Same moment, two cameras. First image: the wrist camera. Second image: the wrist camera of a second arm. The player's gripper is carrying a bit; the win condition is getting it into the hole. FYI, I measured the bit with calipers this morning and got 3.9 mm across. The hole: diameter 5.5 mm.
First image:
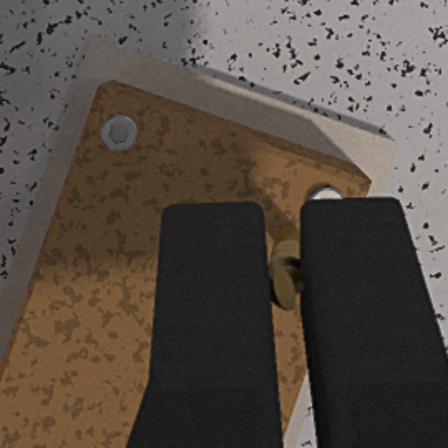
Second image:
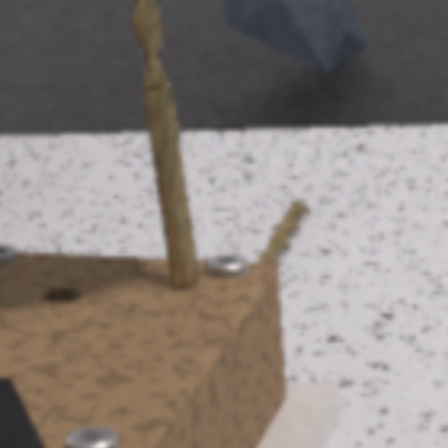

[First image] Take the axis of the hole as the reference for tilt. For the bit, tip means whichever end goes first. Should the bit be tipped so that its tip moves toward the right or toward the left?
Its tip should move toward the left.

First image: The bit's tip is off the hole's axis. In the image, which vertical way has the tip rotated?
Down

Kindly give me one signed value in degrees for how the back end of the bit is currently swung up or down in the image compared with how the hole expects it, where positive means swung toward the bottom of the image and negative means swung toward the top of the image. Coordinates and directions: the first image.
-7°

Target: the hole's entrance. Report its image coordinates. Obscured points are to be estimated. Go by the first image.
(179, 238)

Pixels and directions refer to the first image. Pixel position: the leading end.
(288, 237)

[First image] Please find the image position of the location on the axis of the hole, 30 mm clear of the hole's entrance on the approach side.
(167, 291)

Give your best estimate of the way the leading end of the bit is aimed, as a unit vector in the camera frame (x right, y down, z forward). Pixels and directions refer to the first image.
[0.06, 0.16, 0.99]

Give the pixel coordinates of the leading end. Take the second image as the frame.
(186, 284)

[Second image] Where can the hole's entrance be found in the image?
(62, 295)

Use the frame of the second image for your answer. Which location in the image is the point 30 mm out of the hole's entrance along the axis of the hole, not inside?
(43, 78)

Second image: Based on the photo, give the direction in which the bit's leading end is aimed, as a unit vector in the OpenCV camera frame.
[0.17, 0.98, 0.08]

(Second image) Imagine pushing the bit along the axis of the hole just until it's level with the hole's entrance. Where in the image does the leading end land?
(186, 286)

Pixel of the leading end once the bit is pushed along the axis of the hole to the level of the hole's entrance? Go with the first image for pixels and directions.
(288, 236)
